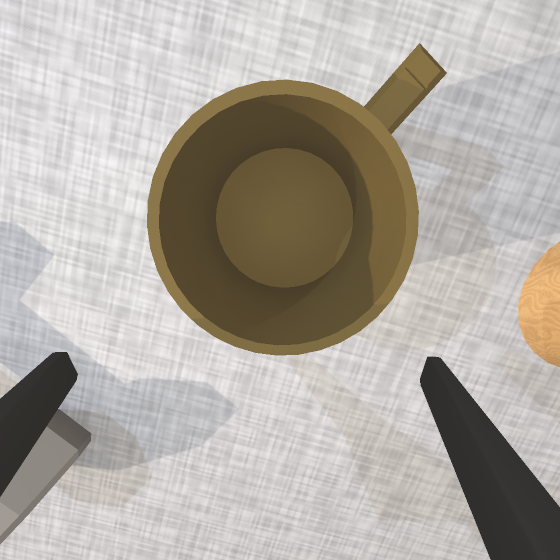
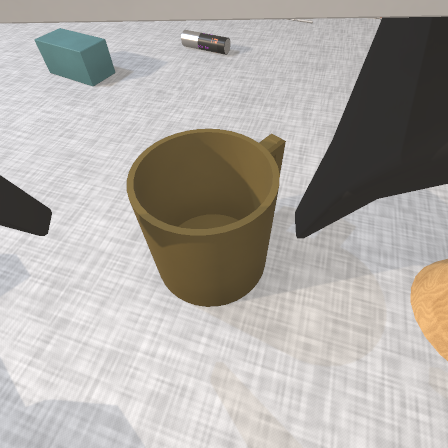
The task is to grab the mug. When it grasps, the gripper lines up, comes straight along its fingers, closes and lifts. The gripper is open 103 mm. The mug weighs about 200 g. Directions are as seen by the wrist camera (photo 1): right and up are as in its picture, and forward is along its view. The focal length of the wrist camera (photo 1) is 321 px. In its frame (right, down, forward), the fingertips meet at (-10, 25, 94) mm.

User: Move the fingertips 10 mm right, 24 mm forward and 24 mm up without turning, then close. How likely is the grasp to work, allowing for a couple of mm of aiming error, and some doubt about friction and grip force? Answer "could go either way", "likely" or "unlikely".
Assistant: could go either way
